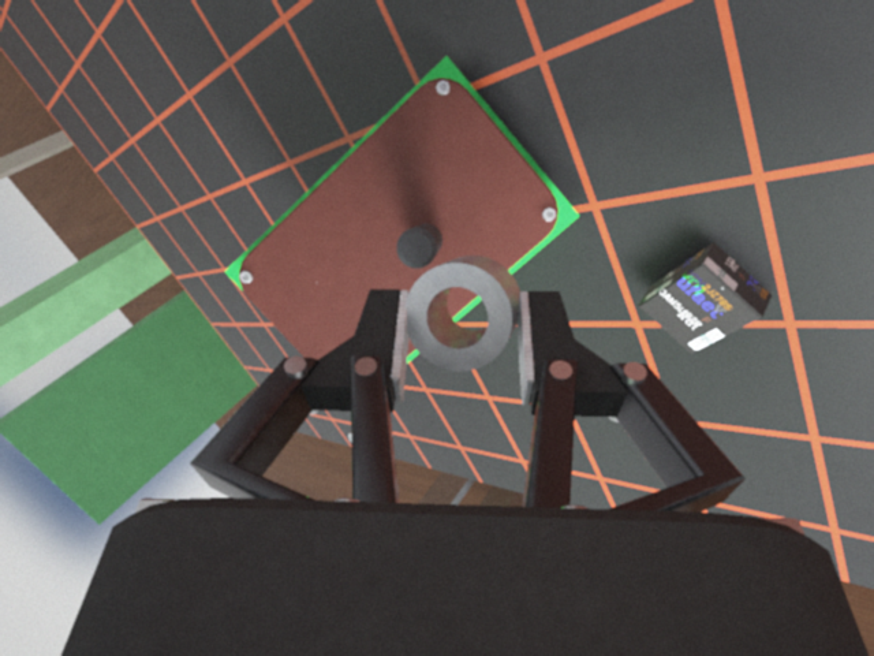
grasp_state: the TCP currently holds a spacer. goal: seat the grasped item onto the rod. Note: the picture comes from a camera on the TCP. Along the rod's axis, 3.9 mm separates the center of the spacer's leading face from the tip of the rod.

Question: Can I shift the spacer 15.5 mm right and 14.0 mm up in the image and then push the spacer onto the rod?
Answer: Not yet. That move goes the wrong way. Tilt the spacer's tail end 11° right, pivoting on its leading end. Move the spacer 15.5 mm left and 14.0 mm up in the image. Then slide it straight on.
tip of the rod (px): (416, 248)
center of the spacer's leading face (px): (473, 303)
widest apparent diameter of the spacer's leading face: 96 px
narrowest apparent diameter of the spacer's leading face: 92 px
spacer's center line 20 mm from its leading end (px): (457, 317)
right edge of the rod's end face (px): (432, 248)
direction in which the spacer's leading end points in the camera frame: [0.25, -0.21, 0.95]
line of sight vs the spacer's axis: 14°
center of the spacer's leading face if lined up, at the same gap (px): (414, 249)
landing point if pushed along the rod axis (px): (473, 300)
